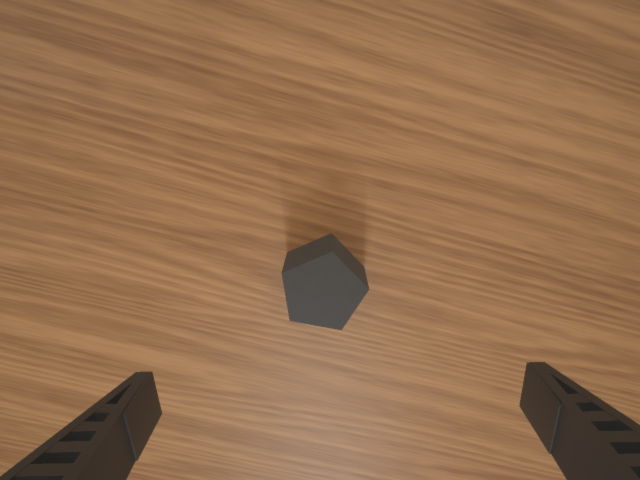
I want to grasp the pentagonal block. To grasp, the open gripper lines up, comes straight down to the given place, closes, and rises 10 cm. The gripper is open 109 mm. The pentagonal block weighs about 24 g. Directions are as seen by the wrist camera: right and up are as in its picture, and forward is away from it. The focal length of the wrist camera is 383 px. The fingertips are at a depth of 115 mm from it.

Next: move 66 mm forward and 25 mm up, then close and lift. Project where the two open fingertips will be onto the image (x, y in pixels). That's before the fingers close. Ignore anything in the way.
(216, 284) and (447, 277)

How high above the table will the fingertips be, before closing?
16 mm

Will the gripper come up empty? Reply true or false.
false
